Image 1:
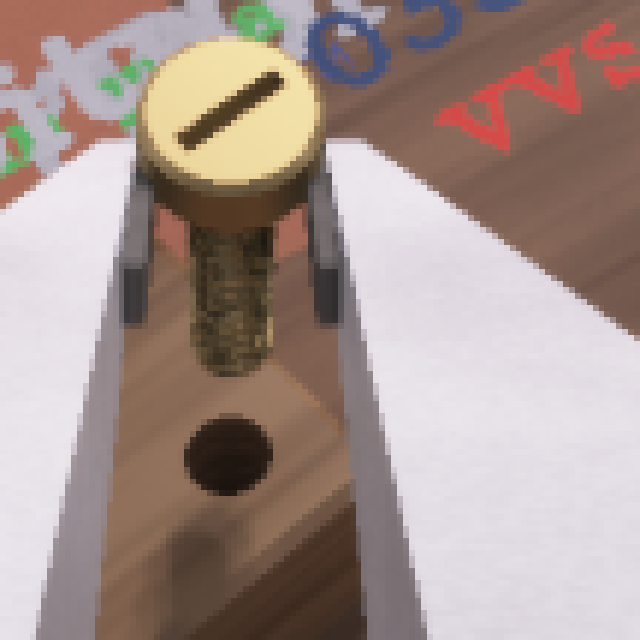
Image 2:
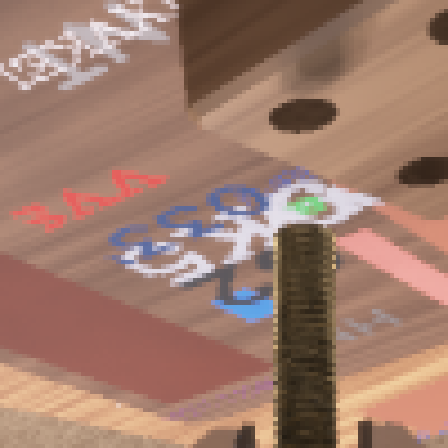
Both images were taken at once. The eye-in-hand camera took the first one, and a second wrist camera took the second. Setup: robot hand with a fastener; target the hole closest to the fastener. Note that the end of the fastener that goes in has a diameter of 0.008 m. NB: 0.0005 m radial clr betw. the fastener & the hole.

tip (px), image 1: (231, 343)
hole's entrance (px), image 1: (227, 455)
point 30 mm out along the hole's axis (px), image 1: (190, 298)
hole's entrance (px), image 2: (303, 115)
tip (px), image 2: (304, 235)
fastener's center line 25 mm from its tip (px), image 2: (305, 422)
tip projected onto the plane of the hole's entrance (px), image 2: (290, 134)
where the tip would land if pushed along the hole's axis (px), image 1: (246, 415)
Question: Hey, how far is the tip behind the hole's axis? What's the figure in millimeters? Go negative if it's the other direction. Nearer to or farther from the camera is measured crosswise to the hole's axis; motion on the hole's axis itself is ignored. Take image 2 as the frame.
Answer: 4
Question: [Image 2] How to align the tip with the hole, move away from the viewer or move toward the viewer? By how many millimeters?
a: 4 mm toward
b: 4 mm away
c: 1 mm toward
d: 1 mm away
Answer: a
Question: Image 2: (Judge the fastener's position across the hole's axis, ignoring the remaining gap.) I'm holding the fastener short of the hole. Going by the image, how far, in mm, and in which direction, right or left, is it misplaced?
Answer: 2 mm, left
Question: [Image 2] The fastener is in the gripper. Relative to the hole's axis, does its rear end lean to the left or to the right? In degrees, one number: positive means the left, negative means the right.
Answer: 6
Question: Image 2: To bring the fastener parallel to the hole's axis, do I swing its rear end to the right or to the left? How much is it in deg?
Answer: right, 6°
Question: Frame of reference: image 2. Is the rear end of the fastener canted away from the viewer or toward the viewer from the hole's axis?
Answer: toward
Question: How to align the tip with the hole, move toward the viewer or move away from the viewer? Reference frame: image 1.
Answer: toward
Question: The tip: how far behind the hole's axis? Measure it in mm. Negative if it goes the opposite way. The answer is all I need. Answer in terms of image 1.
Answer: 4
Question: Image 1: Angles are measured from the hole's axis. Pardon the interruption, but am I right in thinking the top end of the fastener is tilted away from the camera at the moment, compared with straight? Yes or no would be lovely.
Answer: No
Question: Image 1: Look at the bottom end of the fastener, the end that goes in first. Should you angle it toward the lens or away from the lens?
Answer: toward
